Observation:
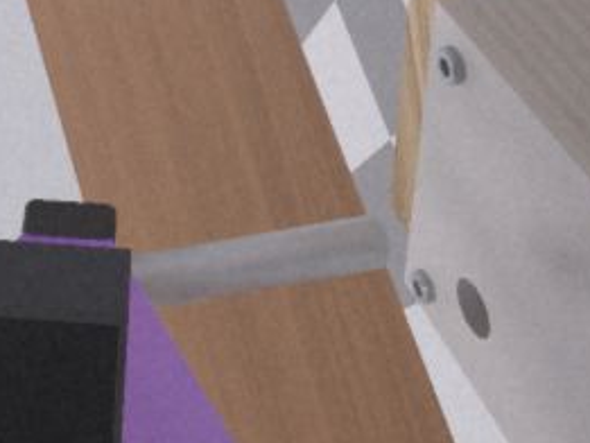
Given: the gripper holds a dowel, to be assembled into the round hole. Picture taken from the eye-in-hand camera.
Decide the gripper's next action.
Swing the dowel's back end 5° toward the bottom of the picture and 6° away from the viewer, pivoting on its tip. Shift the dowel 11 mm toward the bottom of the picture and 11 mm away from the viewer. Then push it straight in.
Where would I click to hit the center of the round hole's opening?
(473, 308)
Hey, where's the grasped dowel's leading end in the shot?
(381, 240)
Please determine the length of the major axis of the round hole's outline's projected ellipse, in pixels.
66
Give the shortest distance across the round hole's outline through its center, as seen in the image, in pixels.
24
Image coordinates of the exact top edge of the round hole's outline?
(461, 277)
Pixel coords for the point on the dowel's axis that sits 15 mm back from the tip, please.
(263, 261)
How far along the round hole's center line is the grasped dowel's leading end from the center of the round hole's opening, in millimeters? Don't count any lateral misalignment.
12 mm
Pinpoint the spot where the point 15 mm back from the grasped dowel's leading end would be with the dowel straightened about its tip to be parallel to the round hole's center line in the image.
(262, 275)
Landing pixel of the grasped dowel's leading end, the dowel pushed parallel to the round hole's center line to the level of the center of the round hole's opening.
(473, 213)
